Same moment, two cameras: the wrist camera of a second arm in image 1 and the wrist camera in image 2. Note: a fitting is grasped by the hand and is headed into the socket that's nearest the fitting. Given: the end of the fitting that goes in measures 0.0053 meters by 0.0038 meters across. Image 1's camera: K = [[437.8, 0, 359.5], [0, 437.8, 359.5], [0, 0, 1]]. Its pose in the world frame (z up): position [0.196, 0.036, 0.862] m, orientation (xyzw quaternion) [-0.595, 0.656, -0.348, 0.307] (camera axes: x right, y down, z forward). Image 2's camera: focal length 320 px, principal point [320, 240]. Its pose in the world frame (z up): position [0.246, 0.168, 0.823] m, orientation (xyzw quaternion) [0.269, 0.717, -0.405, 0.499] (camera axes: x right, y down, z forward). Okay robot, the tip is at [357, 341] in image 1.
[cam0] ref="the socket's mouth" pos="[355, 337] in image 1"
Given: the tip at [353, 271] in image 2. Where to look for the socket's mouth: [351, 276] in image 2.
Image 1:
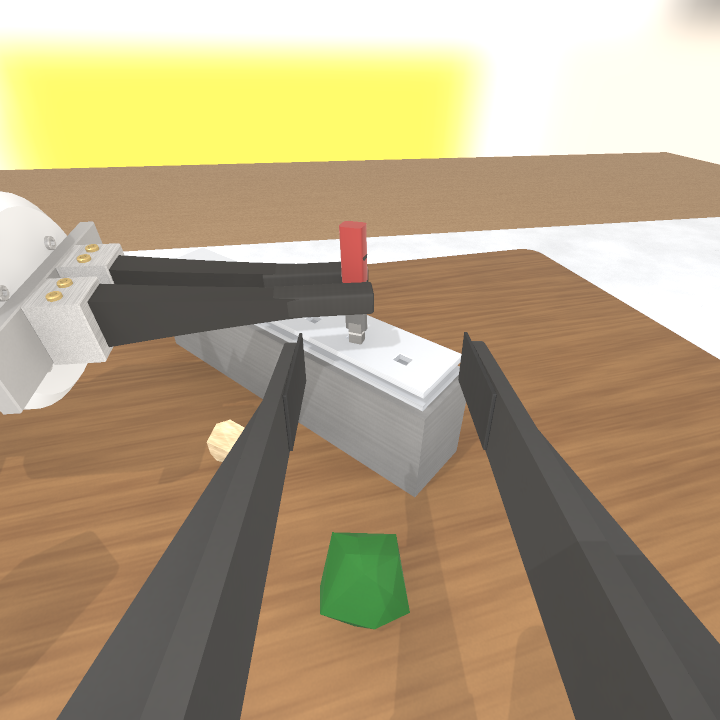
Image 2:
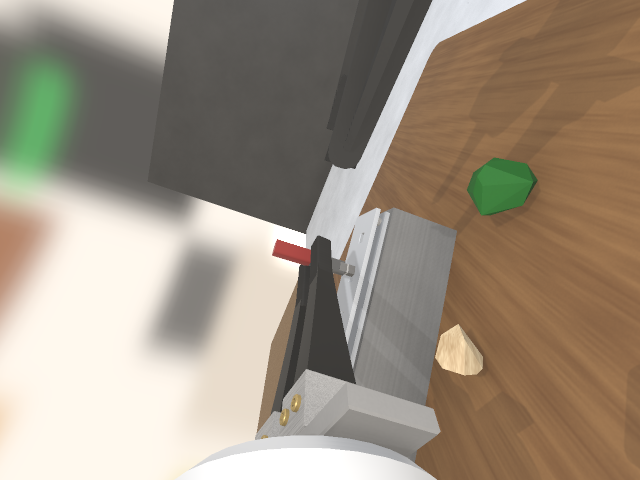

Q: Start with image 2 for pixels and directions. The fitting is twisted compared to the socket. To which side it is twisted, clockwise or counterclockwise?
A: Counterclockwise
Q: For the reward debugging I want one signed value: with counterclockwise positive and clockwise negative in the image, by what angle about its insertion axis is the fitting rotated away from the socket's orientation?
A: 18.8°
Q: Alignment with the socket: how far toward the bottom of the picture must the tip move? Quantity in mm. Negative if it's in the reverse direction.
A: 2.9
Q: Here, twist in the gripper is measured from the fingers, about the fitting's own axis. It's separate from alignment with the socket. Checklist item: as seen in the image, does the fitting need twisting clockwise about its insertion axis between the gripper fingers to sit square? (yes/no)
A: No
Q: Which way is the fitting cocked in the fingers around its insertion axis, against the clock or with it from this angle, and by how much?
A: With the clock, 27.0°
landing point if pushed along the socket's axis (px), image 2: [353, 271]
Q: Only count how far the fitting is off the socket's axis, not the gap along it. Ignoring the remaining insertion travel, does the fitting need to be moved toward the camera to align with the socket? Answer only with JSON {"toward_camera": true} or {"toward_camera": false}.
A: {"toward_camera": false}
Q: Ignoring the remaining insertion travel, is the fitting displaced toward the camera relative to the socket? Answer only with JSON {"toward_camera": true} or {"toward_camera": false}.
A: {"toward_camera": true}
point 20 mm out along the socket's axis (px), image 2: [320, 265]
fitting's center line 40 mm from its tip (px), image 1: [353, 245]
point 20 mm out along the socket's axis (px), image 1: [352, 294]
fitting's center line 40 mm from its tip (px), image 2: [287, 251]
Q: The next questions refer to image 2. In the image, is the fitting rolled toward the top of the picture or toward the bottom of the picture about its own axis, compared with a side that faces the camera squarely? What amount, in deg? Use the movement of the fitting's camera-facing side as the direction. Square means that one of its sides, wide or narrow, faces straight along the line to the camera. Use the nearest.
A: Can't tell exactly from this view: somewhere between 54.0° up and 3.0° up. I'd look again from closer, or from another side.
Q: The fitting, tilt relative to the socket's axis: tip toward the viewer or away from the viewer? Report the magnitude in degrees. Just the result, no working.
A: toward, 2.5°
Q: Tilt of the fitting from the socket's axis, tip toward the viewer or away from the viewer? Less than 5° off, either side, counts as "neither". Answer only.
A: neither
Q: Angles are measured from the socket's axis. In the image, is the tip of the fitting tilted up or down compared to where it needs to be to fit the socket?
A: up
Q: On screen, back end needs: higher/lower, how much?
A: Higher, 1.5°
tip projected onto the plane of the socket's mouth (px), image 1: [357, 341]
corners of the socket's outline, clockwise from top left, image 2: [351, 271], [354, 271], [351, 281], [348, 281]
